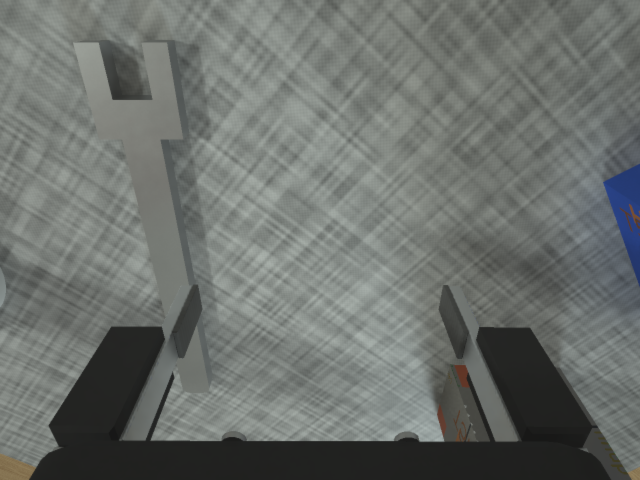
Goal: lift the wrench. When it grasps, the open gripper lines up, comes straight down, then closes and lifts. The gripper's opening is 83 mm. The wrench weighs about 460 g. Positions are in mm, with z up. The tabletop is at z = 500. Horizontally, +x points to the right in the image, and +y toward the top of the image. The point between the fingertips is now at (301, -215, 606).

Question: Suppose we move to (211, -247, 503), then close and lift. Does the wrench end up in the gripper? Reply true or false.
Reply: true

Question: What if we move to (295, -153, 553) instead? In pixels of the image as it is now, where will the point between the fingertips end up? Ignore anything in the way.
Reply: (306, 81)

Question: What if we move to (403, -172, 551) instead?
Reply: (573, 131)

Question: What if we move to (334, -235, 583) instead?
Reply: (399, 303)

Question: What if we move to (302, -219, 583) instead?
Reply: (324, 269)

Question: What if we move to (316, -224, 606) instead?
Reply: (364, 317)

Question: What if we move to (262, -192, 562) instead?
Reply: (226, 186)

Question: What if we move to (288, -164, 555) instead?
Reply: (287, 113)

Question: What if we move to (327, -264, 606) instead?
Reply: (386, 393)
